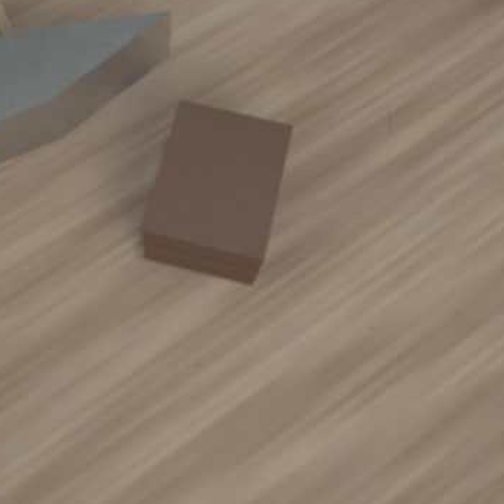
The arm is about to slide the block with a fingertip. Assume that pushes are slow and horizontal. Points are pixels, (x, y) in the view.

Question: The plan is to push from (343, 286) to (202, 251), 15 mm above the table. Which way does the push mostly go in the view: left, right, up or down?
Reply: left

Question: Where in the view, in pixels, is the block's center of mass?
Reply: (216, 194)

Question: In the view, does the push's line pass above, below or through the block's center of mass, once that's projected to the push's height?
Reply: Below it

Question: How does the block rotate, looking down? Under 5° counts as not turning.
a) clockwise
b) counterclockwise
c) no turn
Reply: a
